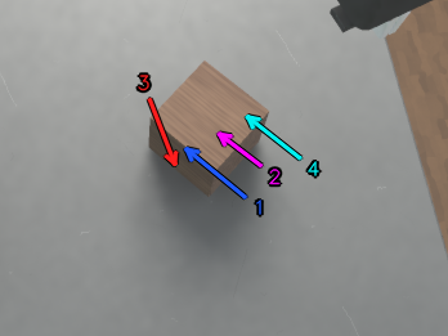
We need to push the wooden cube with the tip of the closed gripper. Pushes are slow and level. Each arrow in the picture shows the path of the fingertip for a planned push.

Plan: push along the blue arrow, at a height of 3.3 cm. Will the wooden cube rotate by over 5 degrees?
Yes
